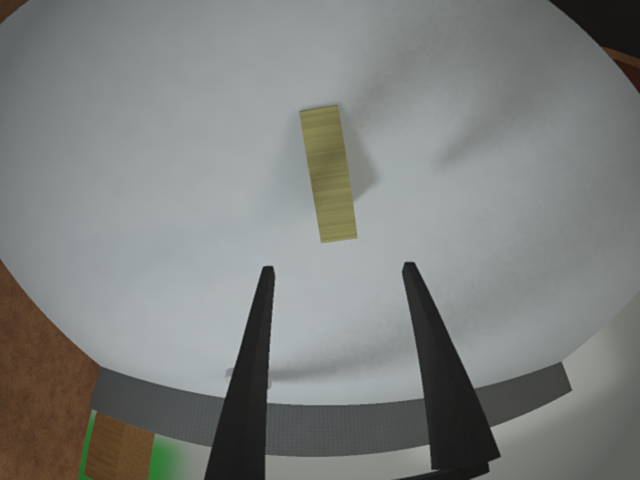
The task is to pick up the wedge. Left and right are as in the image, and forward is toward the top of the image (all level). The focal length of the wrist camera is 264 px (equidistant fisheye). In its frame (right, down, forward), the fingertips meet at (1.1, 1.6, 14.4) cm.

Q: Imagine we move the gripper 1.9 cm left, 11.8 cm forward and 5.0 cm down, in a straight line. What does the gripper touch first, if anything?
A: Nothing

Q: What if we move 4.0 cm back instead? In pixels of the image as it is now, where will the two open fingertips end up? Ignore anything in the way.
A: (281, 310) and (389, 306)

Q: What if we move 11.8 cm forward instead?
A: (244, 28) and (452, 35)

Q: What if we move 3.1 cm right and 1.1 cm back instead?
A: (329, 283) and (443, 277)

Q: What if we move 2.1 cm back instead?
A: (278, 293) and (395, 289)
